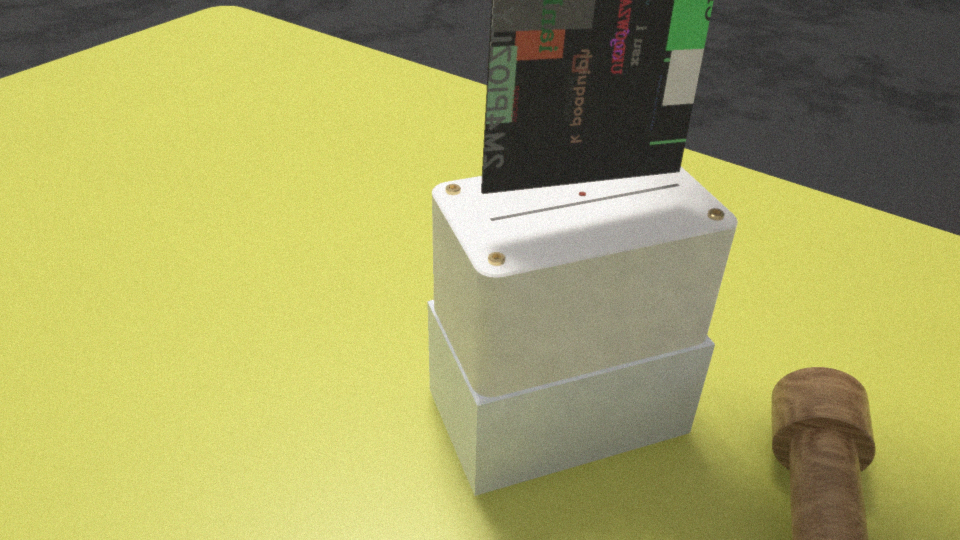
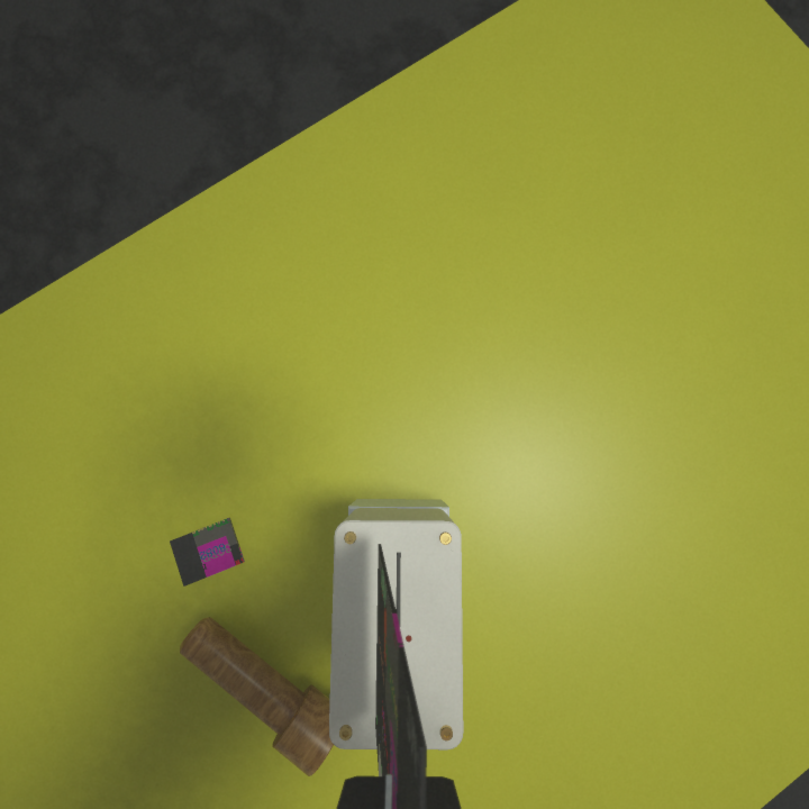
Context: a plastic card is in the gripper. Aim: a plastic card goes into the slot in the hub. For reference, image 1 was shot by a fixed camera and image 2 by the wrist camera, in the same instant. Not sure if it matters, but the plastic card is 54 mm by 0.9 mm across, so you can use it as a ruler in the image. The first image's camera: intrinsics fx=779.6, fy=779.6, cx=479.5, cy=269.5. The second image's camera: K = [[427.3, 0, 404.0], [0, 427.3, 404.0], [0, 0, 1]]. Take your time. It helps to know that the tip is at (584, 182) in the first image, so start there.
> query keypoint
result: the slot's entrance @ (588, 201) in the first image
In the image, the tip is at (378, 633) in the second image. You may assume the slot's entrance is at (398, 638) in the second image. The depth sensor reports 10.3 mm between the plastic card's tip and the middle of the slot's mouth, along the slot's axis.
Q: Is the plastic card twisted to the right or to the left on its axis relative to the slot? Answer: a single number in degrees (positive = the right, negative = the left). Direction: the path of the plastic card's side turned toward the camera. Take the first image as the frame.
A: 0
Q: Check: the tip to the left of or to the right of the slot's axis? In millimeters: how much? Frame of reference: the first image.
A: 1.5 mm left
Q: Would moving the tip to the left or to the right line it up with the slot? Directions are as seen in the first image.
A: right
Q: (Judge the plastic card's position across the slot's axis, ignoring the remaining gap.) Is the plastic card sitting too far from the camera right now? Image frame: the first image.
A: No
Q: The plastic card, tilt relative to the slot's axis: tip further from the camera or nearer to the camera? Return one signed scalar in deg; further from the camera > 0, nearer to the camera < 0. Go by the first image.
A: -7
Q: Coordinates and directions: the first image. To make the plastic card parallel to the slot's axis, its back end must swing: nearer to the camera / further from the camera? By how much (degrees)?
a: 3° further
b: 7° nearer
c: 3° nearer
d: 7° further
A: b
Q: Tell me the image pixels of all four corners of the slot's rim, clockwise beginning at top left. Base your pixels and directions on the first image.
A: (492, 217), (674, 183), (677, 186), (494, 220)
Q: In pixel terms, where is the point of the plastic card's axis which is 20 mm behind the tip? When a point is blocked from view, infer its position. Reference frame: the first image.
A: (594, 103)
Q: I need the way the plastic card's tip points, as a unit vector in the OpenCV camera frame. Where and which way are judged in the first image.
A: [-0.05, 0.86, 0.51]
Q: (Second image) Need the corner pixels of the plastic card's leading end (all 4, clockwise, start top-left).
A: (378, 548), (380, 548), (378, 721), (375, 721)
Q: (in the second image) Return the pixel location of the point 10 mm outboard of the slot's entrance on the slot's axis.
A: (397, 651)
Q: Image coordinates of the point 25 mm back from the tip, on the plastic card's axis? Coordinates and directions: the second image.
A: (383, 681)
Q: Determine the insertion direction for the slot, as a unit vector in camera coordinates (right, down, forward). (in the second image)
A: [-0.01, 0.13, 0.99]
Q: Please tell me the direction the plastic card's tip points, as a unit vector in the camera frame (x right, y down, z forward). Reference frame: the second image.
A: [-0.11, 0.06, 0.99]
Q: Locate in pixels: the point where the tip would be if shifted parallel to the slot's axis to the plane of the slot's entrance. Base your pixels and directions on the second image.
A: (379, 621)
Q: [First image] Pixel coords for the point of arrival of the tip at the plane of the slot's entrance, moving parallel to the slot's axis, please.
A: (580, 217)
